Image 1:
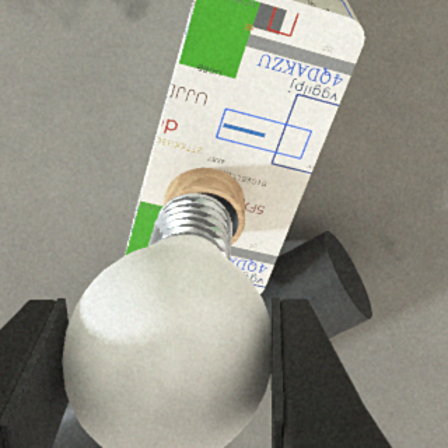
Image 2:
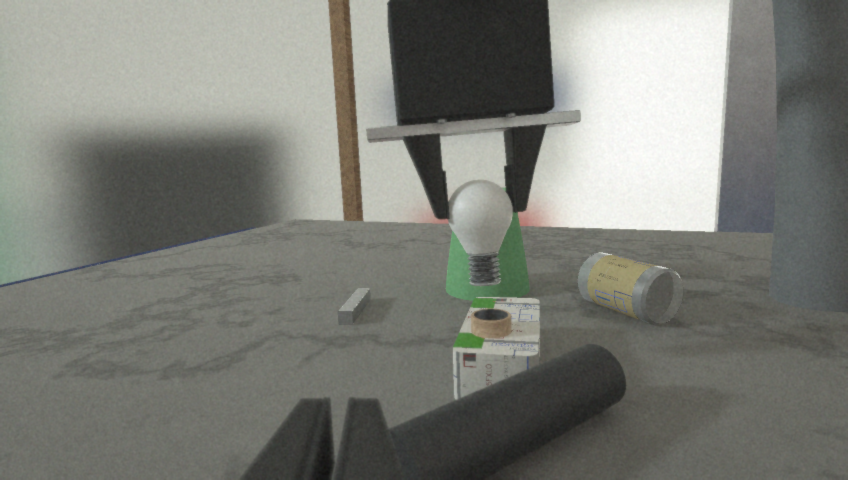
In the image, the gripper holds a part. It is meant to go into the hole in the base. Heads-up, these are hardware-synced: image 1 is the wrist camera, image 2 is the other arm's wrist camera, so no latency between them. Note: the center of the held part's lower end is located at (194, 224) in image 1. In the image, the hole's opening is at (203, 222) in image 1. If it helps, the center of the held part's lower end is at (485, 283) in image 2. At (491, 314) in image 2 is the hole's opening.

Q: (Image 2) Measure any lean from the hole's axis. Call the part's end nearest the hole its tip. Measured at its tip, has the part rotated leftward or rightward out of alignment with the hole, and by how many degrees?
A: Rightward, 3°

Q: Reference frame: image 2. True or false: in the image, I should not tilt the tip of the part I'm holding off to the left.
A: False

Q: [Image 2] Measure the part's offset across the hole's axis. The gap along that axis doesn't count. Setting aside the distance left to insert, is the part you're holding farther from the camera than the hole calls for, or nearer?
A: Farther

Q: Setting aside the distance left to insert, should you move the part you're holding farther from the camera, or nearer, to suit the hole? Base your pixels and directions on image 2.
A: Nearer

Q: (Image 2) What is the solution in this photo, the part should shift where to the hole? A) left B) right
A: B

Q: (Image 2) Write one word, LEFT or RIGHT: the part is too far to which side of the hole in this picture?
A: LEFT

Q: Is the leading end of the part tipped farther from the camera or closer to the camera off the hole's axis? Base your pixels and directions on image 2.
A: closer
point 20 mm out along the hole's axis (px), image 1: (199, 277)
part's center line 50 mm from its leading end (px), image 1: (158, 411)
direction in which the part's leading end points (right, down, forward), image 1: [-0.01, -0.36, 0.93]
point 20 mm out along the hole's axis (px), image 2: (490, 276)
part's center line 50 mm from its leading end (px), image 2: (477, 187)
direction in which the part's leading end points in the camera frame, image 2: [0.09, 0.99, 0.11]
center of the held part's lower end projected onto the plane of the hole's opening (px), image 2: (485, 308)
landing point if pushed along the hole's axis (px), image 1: (197, 188)

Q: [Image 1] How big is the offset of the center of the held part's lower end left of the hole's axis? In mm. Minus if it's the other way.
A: 1.9

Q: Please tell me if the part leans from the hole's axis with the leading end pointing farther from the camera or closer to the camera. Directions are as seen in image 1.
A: farther

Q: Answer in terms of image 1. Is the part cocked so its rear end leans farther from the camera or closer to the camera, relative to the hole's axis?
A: closer
